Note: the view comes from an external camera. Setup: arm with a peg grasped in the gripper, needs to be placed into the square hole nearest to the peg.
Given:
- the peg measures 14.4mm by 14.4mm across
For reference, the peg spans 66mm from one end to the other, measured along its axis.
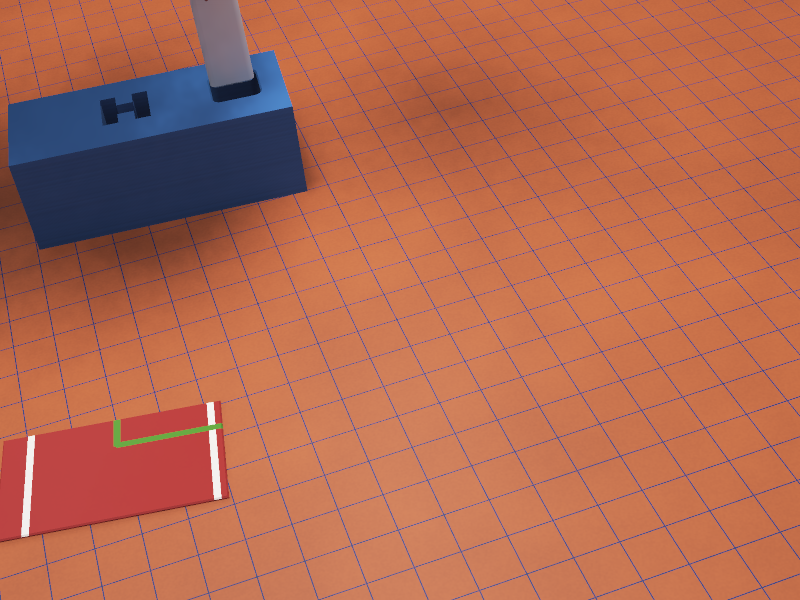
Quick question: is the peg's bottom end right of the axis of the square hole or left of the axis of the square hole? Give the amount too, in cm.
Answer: 0.04 cm left

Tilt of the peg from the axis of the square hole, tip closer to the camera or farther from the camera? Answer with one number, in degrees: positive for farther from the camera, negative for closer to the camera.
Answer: -3

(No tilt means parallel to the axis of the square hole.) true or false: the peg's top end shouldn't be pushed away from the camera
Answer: true

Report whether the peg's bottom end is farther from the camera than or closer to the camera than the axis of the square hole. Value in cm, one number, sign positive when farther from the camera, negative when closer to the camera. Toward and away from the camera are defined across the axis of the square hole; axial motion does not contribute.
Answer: 0.39

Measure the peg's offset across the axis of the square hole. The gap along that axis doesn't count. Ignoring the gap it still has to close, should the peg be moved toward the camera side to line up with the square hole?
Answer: Yes
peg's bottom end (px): (230, 74)
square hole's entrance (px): (234, 85)
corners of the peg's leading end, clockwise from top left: (209, 69), (248, 61), (252, 80), (213, 88)
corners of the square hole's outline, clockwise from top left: (207, 78), (254, 68), (261, 92), (213, 102)
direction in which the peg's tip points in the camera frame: [0.12, 0.77, 0.63]
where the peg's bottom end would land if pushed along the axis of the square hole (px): (231, 79)
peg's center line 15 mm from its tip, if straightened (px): (222, 34)
